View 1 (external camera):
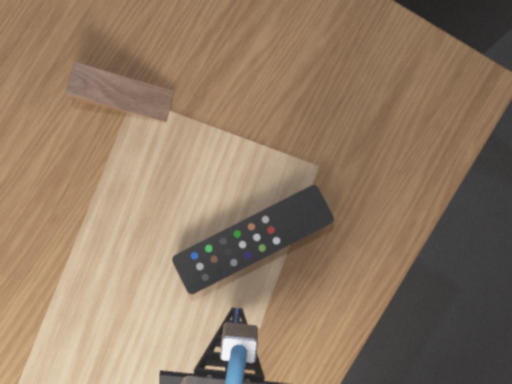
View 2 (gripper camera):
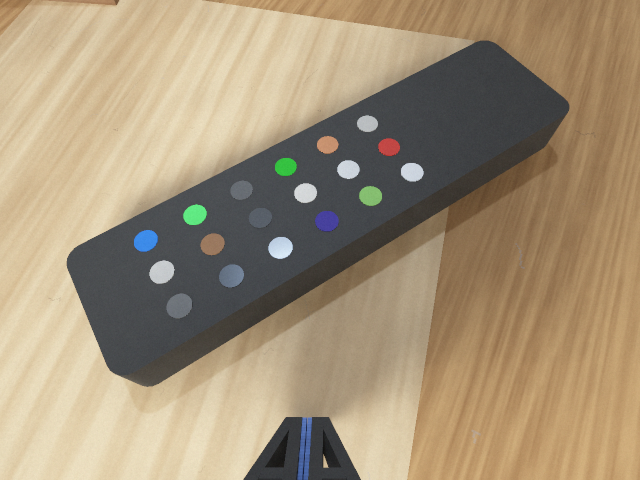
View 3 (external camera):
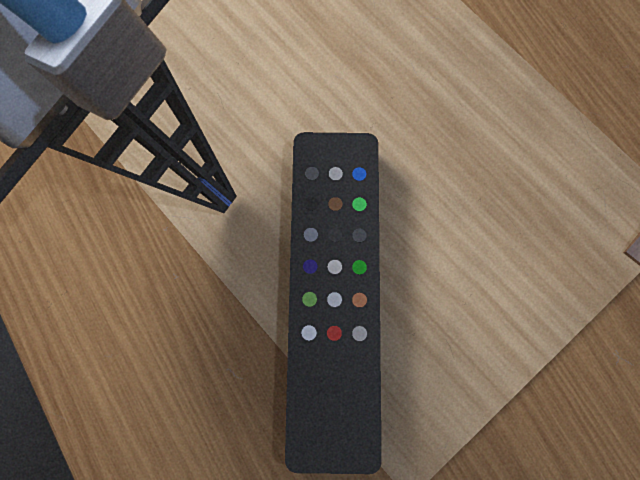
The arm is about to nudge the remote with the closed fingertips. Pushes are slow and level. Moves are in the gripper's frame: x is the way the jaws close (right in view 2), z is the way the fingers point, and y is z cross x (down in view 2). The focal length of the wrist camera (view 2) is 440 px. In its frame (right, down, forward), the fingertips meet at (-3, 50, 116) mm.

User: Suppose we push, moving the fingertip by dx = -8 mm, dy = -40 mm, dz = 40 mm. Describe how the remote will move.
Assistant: It slides, and turns clockwise by about 15° (seen from above).
